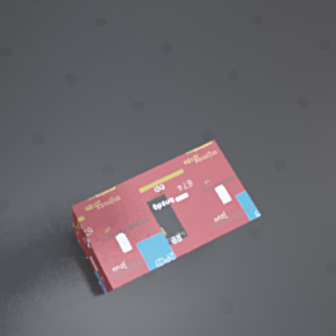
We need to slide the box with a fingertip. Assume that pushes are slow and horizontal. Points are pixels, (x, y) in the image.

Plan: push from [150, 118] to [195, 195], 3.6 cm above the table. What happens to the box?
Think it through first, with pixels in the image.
In the image, it goes mostly down.
The center of mass is at [153, 225]. Projected to the push's height, it's at [157, 220].
The push's line passes right of the center of mass.
Pushing down, right of the center of mass, turns it clockwise.
Answer: It slides, and turns clockwise by about 25° (seen from above).
